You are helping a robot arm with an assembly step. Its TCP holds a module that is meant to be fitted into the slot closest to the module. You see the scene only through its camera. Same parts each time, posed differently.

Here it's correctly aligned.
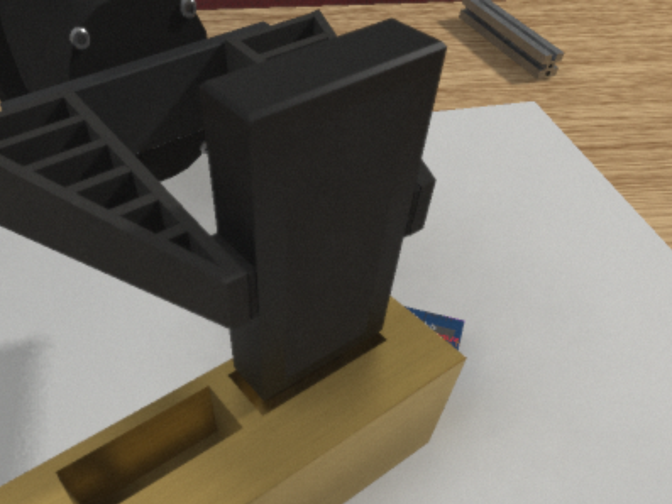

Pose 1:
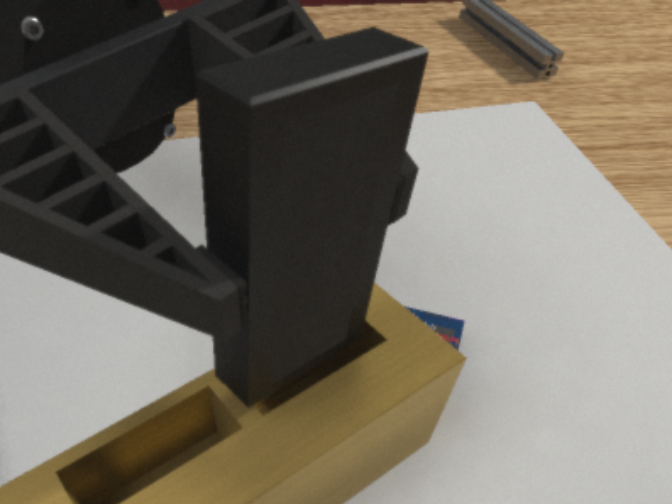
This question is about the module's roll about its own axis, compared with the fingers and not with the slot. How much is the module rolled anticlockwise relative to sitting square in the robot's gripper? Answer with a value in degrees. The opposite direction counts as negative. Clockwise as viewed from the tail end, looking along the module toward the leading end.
-1.5

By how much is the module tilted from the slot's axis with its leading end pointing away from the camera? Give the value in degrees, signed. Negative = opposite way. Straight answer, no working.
-4.6
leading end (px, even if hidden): (290, 357)

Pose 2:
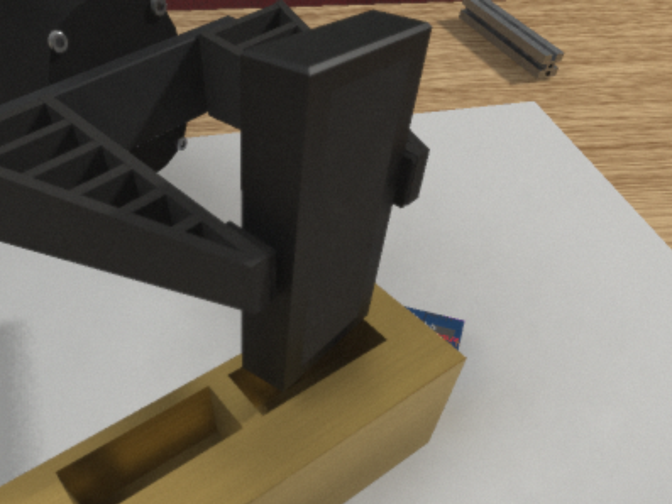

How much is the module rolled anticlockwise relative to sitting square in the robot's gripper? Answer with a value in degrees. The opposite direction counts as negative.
7.3

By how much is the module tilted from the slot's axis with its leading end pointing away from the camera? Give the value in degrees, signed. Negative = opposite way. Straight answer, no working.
-7.4
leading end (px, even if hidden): (308, 341)

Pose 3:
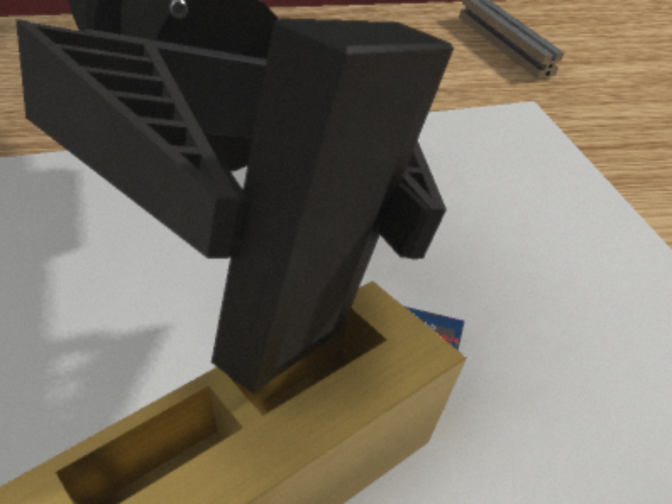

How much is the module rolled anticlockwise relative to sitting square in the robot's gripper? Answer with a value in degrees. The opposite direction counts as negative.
30.7

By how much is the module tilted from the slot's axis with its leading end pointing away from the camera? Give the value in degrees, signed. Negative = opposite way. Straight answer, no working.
-10.9
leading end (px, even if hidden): (281, 347)

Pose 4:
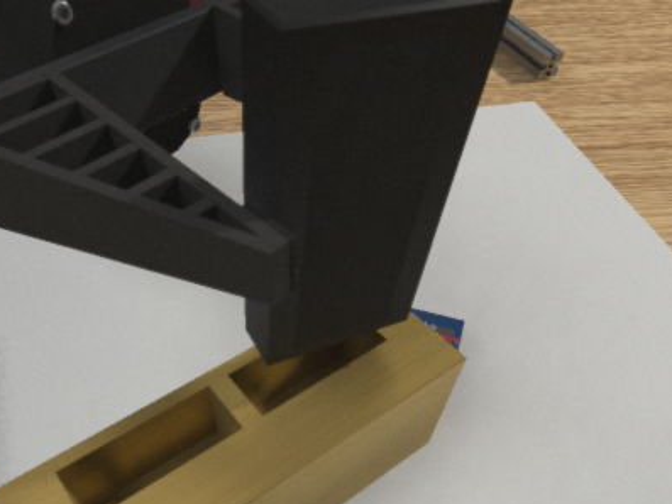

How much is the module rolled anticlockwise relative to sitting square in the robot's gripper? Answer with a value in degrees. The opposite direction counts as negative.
-18.5

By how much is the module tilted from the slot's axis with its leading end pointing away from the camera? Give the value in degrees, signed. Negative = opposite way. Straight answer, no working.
-2.1
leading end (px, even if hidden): (326, 326)

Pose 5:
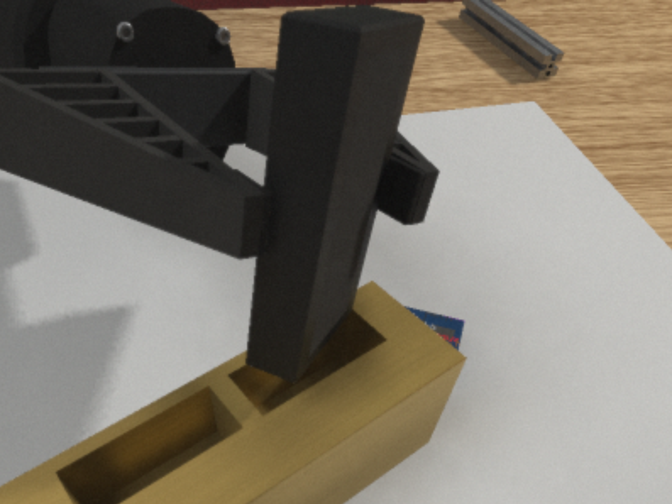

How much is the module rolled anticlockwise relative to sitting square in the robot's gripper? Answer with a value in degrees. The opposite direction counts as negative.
29.0

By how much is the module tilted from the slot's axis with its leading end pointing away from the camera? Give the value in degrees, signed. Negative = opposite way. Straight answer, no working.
-14.1
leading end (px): (302, 336)

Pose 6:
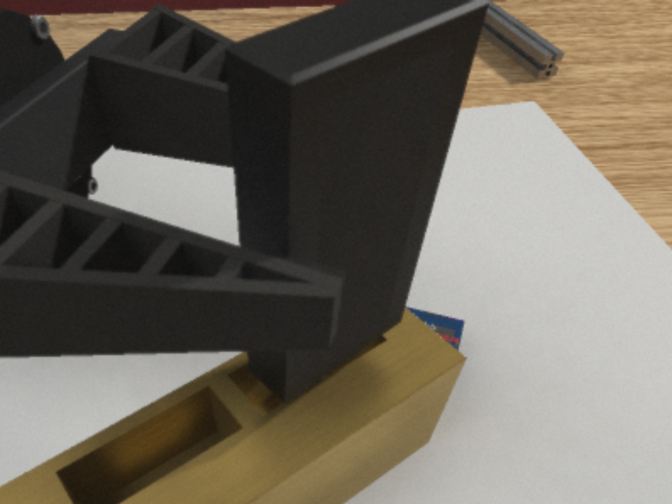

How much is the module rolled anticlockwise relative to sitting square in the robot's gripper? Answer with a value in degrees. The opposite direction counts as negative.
-27.7

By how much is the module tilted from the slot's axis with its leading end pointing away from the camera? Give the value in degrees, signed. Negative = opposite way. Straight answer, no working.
-0.4
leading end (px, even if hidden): (327, 346)

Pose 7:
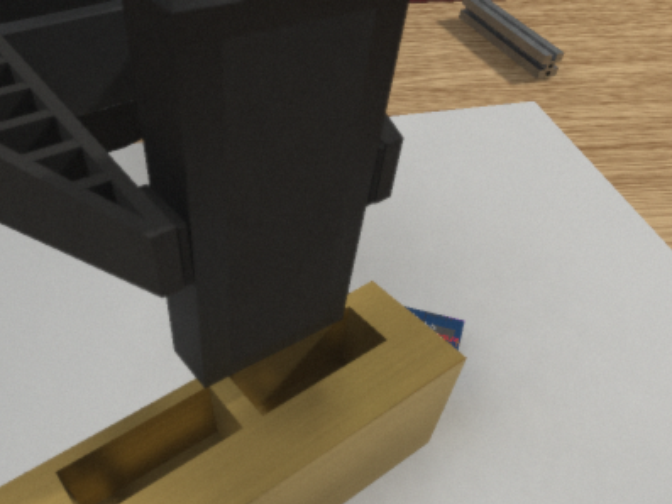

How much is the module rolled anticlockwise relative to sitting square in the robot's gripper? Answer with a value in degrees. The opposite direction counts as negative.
0.0

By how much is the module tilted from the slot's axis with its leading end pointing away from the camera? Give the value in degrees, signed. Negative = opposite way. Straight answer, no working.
-2.7
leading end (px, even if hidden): (261, 336)
